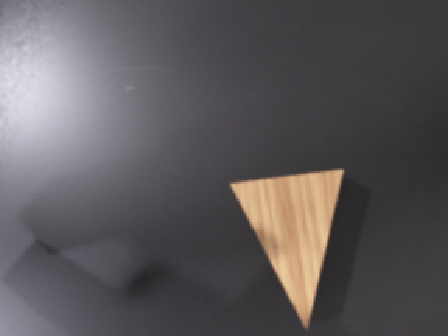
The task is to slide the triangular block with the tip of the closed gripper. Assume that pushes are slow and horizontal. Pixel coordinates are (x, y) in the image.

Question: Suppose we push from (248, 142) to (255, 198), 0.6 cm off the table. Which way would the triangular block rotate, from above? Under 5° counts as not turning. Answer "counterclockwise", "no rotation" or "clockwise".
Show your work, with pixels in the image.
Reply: In the image, it goes mostly down.
The center of mass is at (294, 228).
The push's line passes left of the center of mass.
Pushing down, left of the center of mass, turns it counterclockwise.
Answer: counterclockwise
